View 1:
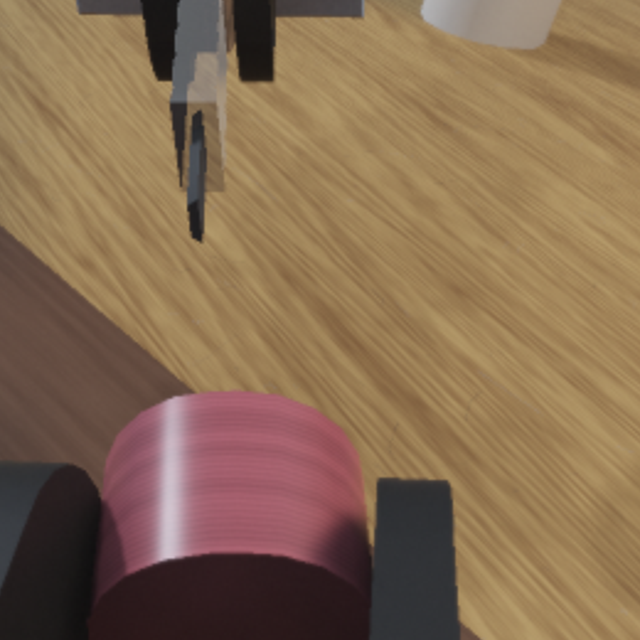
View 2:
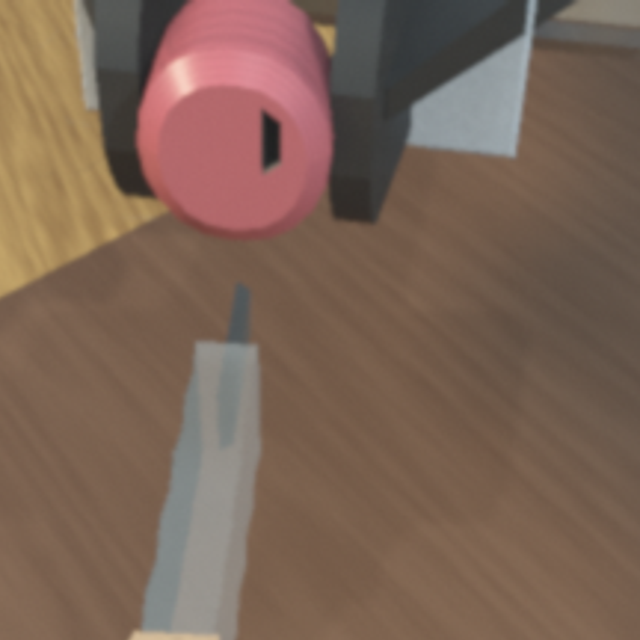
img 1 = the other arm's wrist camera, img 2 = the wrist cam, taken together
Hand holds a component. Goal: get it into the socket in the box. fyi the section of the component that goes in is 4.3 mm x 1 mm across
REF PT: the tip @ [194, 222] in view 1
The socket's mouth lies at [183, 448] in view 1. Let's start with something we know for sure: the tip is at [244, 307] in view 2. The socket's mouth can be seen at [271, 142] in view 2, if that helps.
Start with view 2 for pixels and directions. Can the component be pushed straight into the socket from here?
Yes. It's lined up and straight, so slide it straight in.
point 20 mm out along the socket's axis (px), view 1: [191, 280]
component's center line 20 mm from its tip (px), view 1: [200, 108]
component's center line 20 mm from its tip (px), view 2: [218, 463]
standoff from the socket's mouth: 28.5 mm
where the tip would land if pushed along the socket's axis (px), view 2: [271, 142]
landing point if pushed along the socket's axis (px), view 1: [183, 448]
